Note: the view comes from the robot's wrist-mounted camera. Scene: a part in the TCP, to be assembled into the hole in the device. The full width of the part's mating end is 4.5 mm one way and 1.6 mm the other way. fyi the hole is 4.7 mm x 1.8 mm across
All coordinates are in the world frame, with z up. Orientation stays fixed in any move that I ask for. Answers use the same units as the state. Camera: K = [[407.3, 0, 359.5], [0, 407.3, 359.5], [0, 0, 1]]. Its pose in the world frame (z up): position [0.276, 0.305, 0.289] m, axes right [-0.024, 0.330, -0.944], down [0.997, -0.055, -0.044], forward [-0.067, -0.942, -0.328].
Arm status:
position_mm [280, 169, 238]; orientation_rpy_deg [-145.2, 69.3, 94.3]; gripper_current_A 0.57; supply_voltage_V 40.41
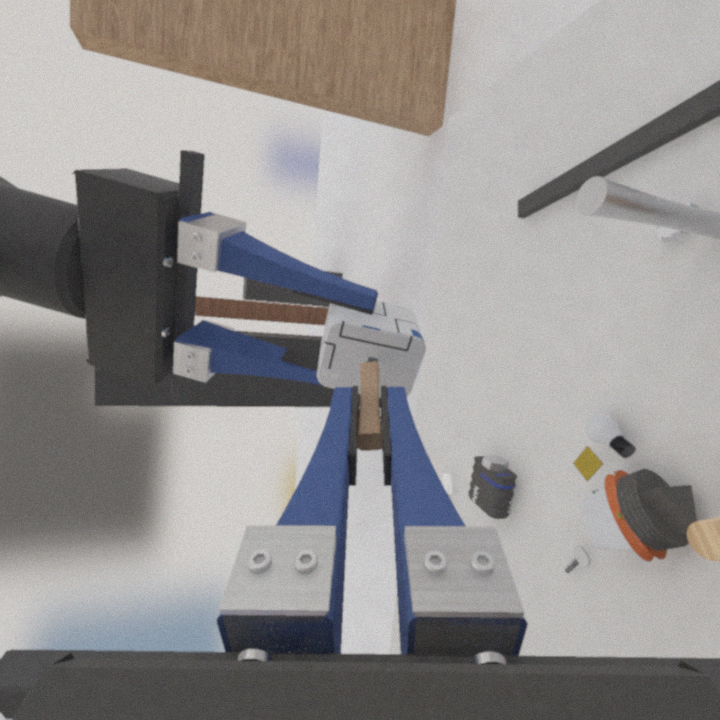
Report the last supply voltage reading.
40.41 V

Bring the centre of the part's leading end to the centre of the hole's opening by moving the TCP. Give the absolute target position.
[279, 167, 236]
